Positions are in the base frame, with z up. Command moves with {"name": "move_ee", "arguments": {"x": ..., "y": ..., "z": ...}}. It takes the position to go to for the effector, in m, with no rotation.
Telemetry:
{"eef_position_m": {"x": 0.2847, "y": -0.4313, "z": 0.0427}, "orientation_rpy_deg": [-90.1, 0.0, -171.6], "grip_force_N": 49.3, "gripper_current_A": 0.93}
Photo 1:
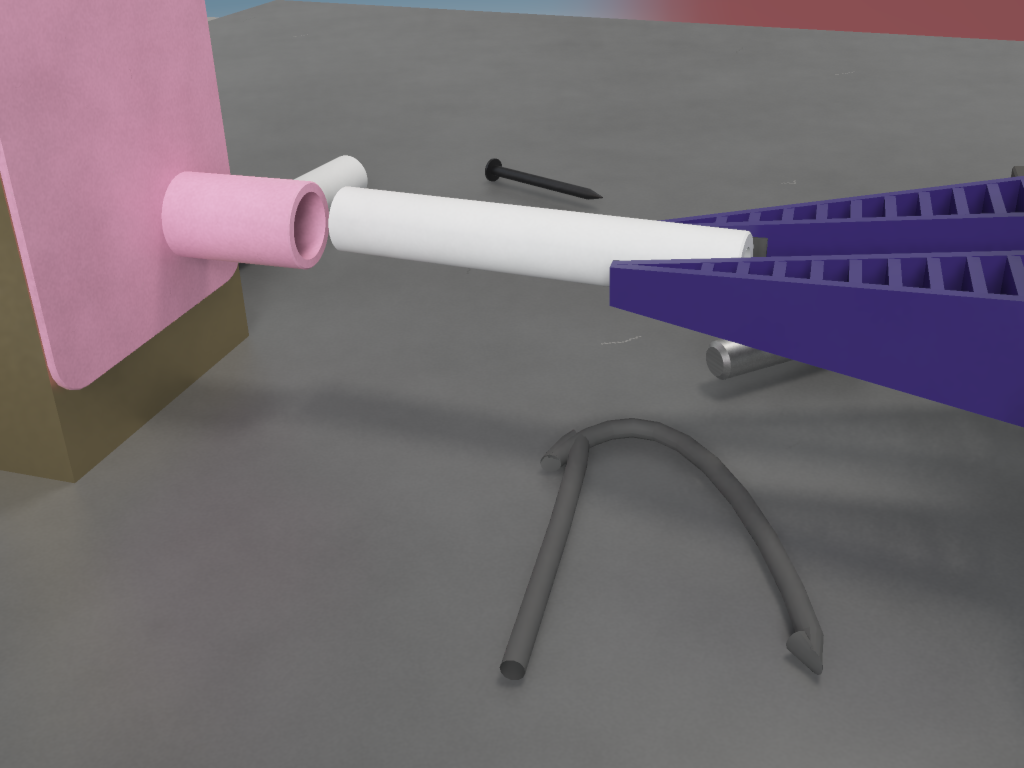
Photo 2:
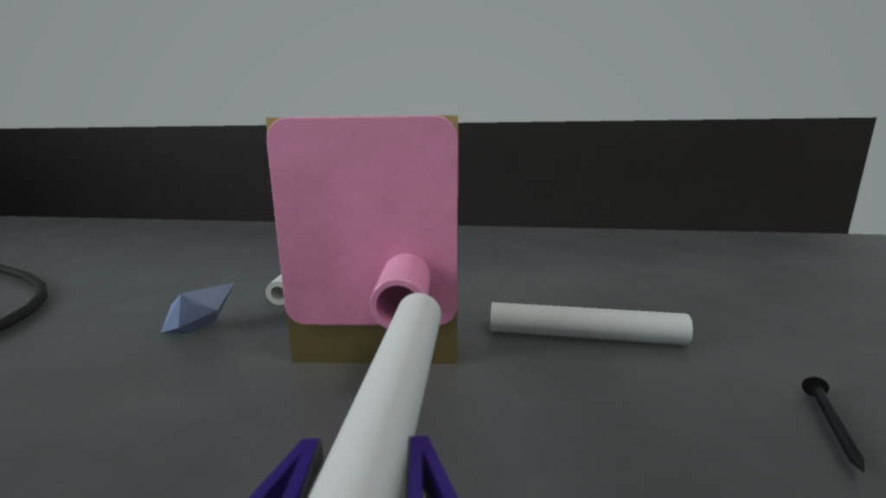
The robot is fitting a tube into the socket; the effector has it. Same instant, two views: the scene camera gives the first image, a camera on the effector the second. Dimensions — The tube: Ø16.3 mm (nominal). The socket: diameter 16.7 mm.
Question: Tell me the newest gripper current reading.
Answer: 0.93 A
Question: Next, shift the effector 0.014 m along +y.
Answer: {"name": "move_ee", "arguments": {"x": 0.2847, "y": -0.4173, "z": 0.0427}}
